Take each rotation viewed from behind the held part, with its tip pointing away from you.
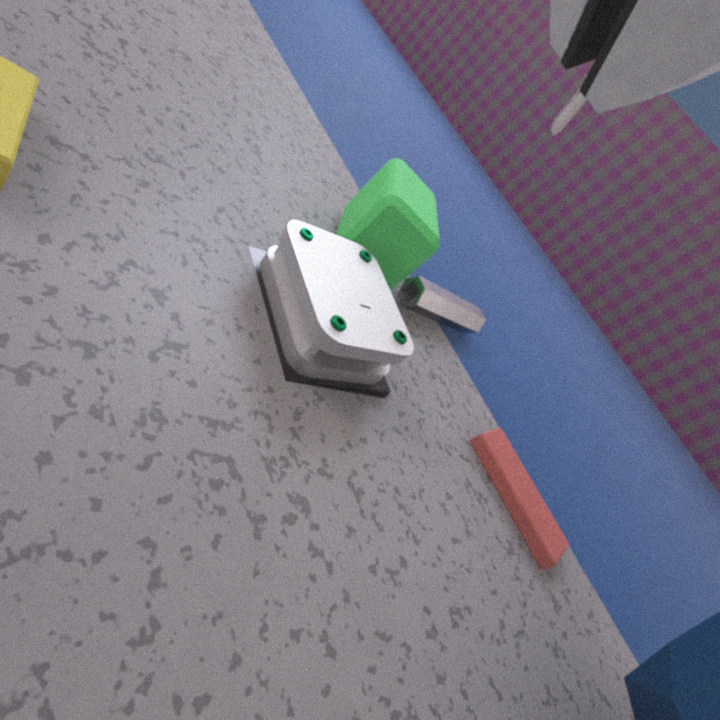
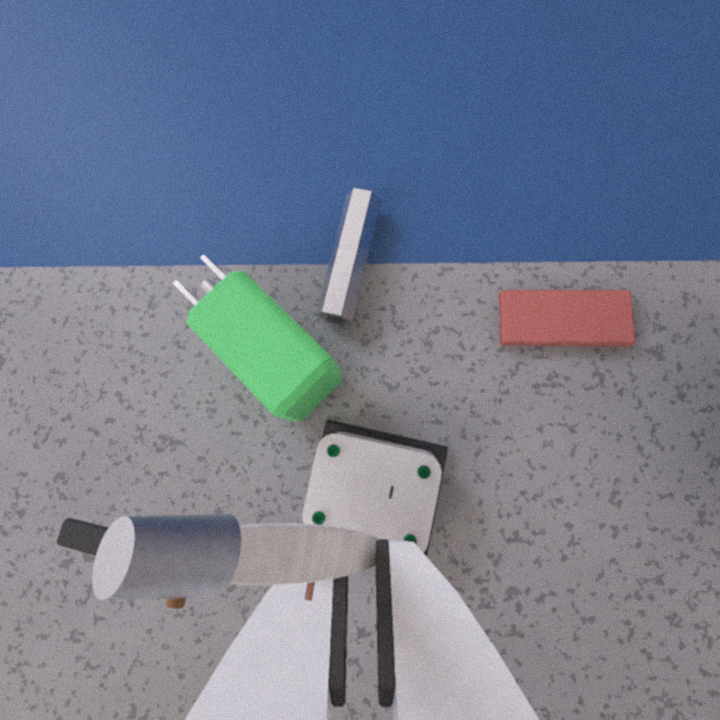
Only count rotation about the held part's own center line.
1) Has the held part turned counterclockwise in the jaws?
no
